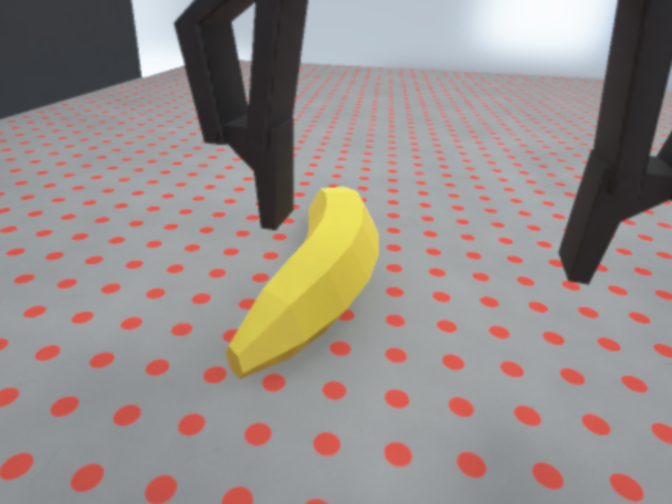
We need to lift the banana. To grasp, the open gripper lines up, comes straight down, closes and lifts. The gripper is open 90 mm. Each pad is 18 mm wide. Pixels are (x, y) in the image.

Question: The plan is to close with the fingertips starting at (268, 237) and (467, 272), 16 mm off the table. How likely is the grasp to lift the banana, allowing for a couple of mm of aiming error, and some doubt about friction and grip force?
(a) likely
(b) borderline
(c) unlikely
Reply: b
